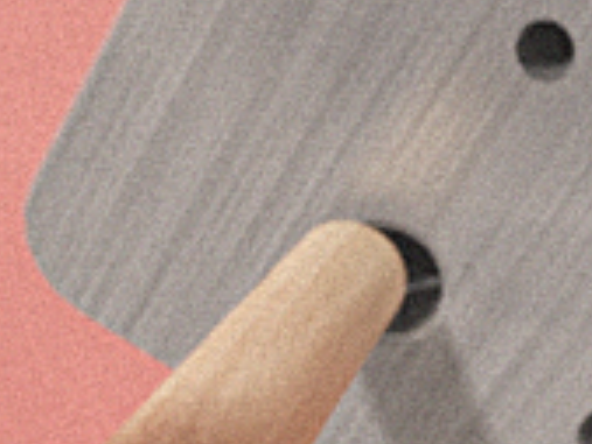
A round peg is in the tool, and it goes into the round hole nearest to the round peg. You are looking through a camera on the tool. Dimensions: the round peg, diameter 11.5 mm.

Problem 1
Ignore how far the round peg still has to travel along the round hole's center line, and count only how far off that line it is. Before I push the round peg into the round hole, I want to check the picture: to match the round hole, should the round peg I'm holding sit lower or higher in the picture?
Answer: lower
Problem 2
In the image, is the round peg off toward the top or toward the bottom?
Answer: Top
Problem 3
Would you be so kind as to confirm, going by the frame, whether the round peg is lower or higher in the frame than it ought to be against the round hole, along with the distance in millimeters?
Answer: Higher, 3.3 mm
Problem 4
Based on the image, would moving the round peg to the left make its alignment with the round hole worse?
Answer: Yes
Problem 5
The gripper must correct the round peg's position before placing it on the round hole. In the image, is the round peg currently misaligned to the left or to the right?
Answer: To the left
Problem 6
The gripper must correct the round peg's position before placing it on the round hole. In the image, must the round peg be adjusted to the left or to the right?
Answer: To the right
